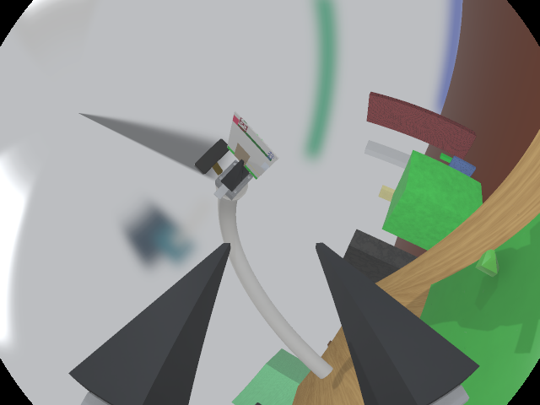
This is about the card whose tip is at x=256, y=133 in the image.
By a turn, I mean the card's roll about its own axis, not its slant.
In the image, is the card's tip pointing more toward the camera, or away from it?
Toward

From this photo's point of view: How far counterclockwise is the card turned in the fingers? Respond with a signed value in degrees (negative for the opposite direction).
-5

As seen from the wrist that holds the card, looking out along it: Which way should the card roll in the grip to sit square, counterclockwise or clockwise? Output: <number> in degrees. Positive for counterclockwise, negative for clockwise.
-5

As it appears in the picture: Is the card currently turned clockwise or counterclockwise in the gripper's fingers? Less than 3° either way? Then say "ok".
Clockwise
